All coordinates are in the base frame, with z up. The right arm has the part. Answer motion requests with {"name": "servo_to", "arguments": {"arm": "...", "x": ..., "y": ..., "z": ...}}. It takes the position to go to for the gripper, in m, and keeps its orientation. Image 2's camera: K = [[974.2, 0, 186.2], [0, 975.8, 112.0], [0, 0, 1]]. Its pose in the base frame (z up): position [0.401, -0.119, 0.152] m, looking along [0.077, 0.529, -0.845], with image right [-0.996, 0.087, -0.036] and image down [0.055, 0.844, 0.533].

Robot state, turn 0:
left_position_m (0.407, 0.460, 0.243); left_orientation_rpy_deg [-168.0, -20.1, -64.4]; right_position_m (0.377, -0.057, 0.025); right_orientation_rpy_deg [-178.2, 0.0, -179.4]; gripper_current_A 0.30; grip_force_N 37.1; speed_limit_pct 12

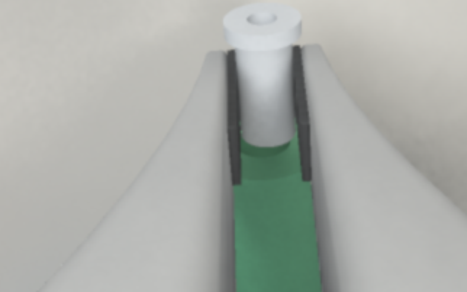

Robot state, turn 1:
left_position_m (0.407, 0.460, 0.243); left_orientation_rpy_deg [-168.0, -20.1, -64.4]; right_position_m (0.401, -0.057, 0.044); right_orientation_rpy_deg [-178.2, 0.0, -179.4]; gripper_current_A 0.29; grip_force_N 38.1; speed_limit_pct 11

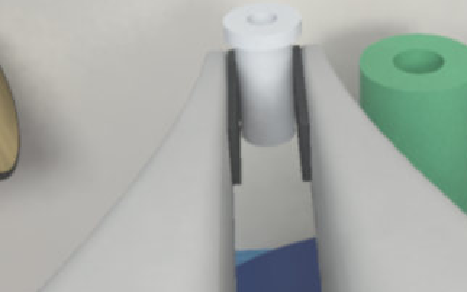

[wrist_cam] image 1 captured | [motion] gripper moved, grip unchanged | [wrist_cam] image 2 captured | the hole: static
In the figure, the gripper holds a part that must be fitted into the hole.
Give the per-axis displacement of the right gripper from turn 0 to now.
(0.024, 0.000, 0.019)
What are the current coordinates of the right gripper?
(0.401, -0.057, 0.044)
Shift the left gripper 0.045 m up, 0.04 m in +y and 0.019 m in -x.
{"name": "servo_to", "arguments": {"arm": "left", "x": 0.388, "y": 0.500, "z": 0.288}}
